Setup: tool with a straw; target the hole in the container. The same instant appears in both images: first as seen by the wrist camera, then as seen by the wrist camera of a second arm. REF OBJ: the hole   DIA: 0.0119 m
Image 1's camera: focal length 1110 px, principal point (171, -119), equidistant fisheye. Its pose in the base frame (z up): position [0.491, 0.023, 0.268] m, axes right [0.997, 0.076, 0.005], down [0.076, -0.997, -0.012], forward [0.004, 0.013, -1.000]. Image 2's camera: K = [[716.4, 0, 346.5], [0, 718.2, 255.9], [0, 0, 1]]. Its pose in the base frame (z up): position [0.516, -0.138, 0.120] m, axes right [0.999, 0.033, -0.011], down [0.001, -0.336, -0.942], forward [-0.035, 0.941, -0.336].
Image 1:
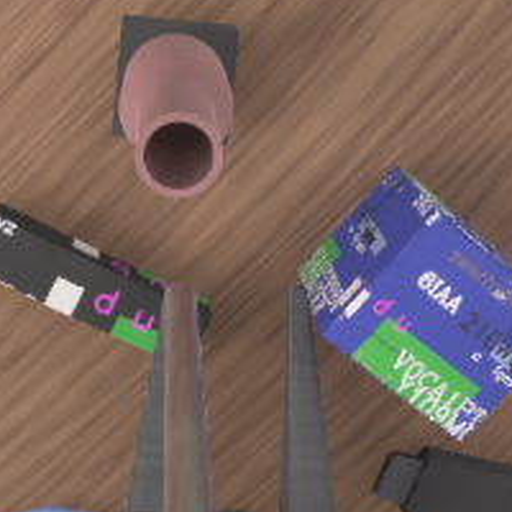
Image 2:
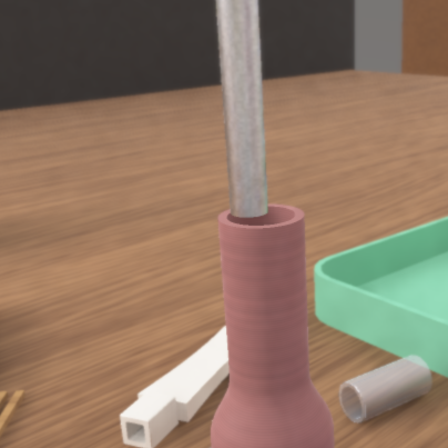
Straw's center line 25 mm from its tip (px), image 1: (182, 355)
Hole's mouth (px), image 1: (178, 155)
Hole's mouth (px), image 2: (261, 215)
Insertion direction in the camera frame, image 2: [0.01, 0.94, 0.34]
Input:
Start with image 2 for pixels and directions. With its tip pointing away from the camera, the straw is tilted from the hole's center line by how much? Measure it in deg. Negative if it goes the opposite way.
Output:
0.0
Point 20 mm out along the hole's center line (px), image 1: (180, 186)
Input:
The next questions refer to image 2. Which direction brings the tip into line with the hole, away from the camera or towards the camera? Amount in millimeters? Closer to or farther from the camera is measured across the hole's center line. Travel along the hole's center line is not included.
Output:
22.6 mm away
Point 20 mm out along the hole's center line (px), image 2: (255, 97)
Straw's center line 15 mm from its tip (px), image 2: (242, 102)
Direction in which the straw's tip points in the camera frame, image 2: [0.01, 0.94, 0.34]
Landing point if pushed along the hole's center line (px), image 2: (252, 260)
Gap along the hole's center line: 7.1 mm
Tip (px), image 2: (249, 212)
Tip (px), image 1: (180, 296)
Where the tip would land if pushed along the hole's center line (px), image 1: (180, 281)
